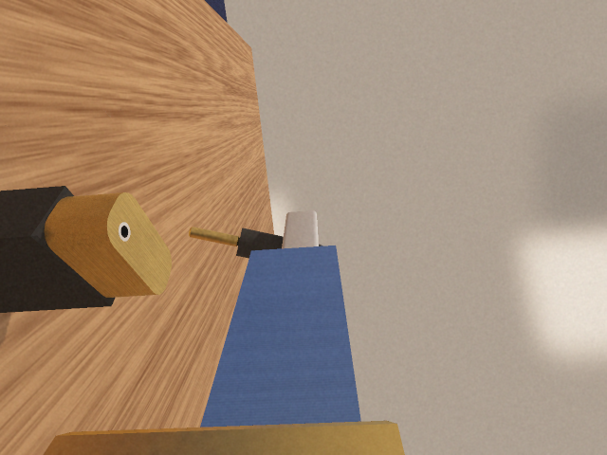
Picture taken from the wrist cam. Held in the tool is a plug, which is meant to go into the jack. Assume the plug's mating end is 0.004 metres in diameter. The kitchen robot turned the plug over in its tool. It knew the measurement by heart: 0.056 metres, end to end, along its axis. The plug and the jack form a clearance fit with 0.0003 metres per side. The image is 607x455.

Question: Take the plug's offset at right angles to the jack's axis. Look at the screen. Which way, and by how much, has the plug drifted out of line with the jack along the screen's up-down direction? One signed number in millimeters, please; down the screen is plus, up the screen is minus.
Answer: +1.6 mm
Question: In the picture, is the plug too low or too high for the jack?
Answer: It's too low in the picture.
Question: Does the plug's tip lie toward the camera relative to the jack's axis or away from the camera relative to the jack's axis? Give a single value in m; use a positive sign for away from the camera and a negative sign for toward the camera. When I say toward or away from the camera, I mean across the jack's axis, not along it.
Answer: -0.0029
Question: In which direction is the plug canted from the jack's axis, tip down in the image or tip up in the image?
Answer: up
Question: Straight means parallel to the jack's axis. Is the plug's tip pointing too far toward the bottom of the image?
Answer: No
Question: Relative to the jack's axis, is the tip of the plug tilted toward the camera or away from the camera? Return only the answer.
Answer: toward
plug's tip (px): x=189, y=231
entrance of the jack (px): x=124, y=231
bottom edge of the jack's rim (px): x=125, y=237
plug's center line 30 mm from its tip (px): x=270, y=248
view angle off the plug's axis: 82 deg
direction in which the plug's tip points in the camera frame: [-0.96, -0.21, -0.18]
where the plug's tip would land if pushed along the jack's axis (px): x=120, y=236
